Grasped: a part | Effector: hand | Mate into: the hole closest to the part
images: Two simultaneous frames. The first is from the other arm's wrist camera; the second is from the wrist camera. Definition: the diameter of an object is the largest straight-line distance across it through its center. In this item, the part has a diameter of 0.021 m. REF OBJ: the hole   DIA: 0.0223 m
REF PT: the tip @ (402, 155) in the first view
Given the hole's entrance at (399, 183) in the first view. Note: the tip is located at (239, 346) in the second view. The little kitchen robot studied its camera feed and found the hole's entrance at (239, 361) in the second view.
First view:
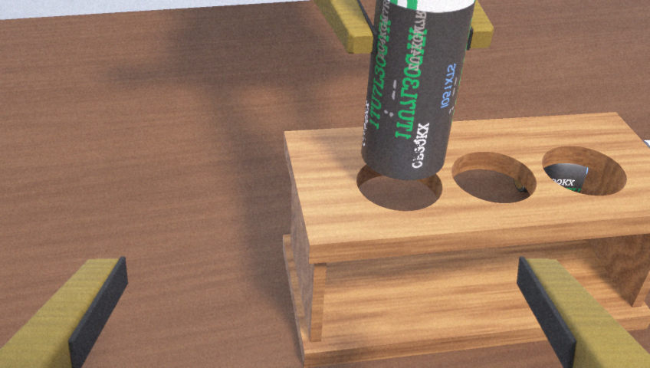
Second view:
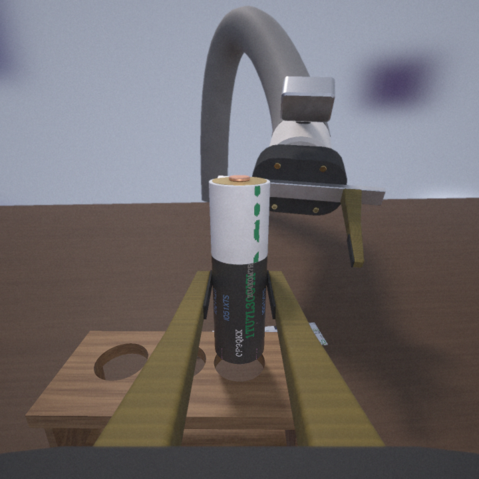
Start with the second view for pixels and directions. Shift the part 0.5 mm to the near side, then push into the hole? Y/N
No. That move goes the wrong way. Shift the part 0.5 mm to the far side. Then guide it straight in.
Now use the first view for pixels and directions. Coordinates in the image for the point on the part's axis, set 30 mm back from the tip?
(418, 47)
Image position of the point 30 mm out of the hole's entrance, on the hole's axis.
(414, 81)
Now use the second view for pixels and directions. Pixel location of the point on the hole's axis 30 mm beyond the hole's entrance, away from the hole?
(239, 301)
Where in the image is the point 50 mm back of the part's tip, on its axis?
(239, 235)
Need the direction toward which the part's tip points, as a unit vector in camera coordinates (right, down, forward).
[0.00, 0.94, 0.34]
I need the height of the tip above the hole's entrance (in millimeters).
8.3 mm
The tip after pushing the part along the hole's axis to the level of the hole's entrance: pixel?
(239, 362)
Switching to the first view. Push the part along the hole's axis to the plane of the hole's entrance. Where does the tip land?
(398, 181)
